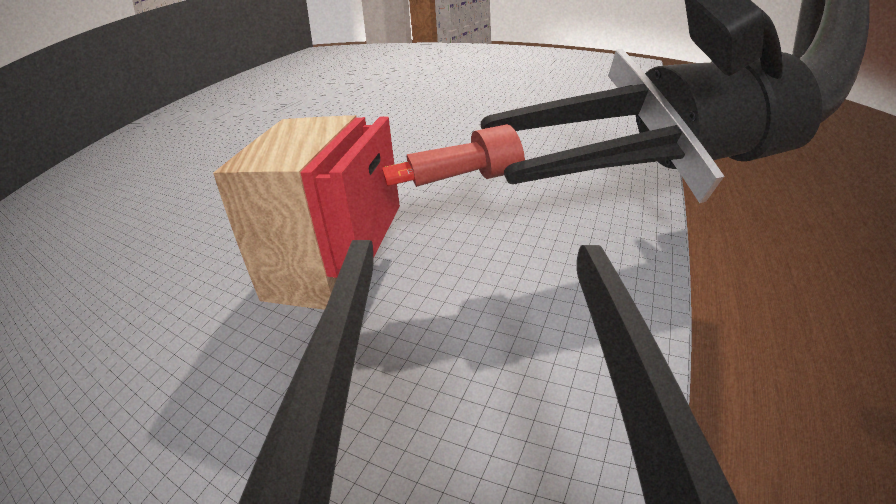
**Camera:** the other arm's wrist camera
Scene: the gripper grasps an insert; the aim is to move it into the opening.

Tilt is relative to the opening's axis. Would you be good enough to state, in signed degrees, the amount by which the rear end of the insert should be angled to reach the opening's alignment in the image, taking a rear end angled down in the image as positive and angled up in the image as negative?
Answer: +14°
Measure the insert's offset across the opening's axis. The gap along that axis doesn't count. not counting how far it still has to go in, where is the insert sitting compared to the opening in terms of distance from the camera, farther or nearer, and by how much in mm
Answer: farther, 4 mm
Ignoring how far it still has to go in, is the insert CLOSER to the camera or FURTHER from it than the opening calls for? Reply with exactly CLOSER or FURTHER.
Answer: FURTHER
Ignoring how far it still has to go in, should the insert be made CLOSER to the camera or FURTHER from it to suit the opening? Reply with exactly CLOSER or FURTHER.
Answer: CLOSER
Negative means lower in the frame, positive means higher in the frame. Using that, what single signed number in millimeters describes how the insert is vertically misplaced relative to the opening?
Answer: -6 mm
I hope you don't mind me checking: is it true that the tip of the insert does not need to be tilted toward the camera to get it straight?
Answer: Yes
